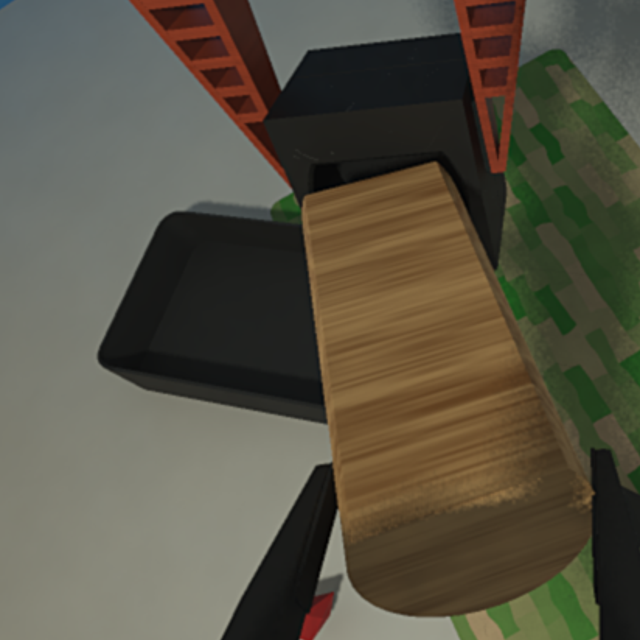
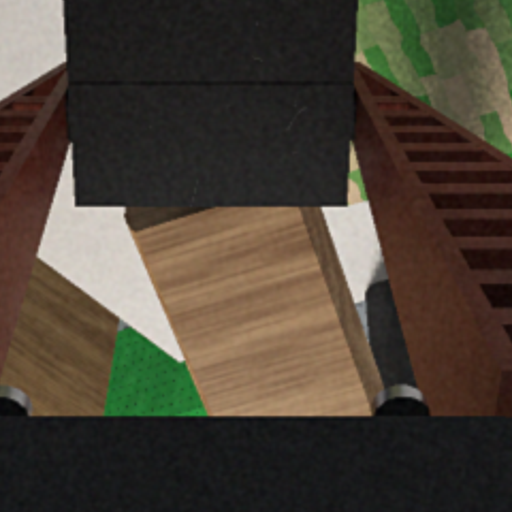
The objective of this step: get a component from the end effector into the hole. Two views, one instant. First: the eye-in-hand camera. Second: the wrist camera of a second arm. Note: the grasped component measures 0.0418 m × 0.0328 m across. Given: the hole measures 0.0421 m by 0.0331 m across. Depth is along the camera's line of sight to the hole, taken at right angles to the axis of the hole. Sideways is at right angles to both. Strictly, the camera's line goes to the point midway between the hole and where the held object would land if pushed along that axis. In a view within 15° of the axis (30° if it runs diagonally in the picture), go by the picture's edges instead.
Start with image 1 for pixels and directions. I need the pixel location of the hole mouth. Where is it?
(389, 201)
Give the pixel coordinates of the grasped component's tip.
(384, 219)
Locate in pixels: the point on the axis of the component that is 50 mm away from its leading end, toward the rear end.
(416, 332)
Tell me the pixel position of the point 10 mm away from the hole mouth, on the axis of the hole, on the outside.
(383, 222)
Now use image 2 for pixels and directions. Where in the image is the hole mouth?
(212, 146)
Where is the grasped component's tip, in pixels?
(212, 181)
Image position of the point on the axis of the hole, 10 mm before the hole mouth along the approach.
(212, 187)
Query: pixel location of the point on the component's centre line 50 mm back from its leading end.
(281, 359)
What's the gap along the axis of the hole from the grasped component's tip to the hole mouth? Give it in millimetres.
9 mm
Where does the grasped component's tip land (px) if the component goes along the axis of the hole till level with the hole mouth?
(212, 146)
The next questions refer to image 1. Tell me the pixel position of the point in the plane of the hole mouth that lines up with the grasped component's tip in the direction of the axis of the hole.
(390, 202)
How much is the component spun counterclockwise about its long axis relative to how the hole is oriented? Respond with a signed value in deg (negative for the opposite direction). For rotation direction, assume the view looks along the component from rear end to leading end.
0
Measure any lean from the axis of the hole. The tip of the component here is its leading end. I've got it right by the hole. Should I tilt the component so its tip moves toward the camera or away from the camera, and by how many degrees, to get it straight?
Tip toward the camera, 11°
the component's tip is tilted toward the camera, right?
no
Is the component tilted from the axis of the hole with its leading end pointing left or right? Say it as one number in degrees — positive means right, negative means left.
-16
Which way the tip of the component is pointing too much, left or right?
It points too much to the left.
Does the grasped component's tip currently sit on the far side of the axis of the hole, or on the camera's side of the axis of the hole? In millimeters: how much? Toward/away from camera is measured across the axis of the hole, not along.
0 mm
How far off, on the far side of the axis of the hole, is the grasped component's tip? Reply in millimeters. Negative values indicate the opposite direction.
0
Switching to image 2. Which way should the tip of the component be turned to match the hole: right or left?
Right
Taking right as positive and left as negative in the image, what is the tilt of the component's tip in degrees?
-19°
